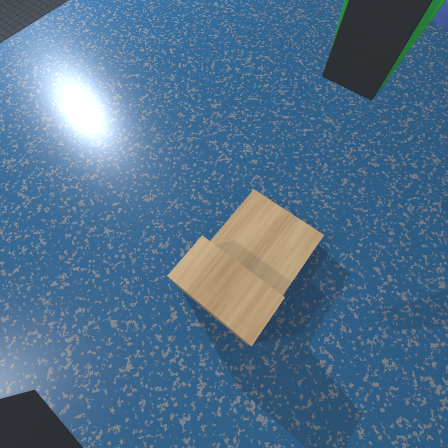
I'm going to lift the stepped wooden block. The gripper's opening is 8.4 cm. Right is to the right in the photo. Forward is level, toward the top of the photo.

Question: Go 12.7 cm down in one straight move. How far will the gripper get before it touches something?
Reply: About 11.3 cm
